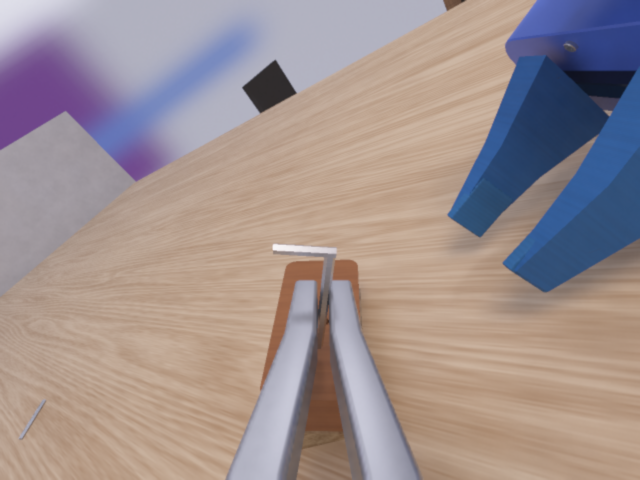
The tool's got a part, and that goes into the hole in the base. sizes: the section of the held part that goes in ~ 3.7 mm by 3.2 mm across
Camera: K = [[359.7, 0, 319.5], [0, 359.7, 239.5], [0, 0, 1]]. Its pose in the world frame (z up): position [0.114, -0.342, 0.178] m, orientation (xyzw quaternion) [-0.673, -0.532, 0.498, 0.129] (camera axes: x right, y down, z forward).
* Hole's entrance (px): [325, 321]
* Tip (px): [318, 345]
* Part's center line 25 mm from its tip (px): [323, 306]
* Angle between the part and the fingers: 83°
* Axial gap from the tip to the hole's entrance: 5.9 mm
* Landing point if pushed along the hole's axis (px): [319, 354]

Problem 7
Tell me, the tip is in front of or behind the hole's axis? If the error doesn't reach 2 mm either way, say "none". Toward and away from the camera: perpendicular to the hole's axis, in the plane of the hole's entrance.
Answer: In front

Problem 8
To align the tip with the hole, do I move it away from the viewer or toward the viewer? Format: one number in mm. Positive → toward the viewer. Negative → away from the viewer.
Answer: -17.7

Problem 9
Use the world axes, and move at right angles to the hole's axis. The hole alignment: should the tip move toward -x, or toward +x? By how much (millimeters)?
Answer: -x, 18.2 mm

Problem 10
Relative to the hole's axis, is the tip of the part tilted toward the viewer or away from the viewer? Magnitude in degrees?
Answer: Away, 5°

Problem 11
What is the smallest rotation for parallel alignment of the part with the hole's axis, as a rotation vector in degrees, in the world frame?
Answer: [10, -3, 2]

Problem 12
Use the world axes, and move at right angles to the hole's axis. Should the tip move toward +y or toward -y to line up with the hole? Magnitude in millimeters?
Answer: +y, 1.4 mm

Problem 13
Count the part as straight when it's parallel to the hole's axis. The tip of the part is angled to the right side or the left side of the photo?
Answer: It is angled to the left side.

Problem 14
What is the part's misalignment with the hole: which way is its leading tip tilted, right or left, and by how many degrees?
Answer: Left, 9 degrees

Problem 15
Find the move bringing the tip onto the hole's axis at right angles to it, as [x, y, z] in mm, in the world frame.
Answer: [-18.2, 1.4, -0.7]

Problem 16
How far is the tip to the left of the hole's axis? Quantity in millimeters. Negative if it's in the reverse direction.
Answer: 4.4

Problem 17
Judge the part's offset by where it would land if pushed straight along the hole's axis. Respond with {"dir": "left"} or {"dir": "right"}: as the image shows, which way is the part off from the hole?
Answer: {"dir": "left"}

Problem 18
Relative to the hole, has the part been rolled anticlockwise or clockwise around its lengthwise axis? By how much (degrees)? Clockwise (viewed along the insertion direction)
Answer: Can't tell exactly from this view: probably between 16° clockwise and 23° anticlockwise. A closer look or another angle would help.
